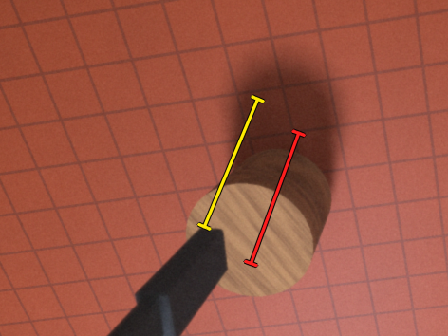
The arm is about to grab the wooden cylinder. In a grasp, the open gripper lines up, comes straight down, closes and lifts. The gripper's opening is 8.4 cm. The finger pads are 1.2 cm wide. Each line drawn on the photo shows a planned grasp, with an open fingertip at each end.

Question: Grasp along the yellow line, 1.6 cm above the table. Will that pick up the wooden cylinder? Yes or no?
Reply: No
